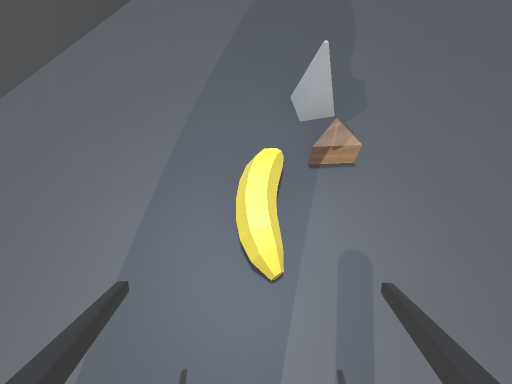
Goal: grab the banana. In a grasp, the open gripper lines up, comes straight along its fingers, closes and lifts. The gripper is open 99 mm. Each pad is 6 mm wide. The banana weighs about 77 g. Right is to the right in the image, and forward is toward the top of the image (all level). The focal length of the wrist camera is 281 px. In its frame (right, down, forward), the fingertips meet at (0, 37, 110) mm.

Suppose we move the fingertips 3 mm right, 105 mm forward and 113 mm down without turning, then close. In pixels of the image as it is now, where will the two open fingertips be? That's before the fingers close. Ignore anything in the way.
(205, 197) and (311, 198)

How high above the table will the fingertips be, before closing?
7 mm

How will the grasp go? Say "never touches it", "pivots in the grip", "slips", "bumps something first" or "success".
success
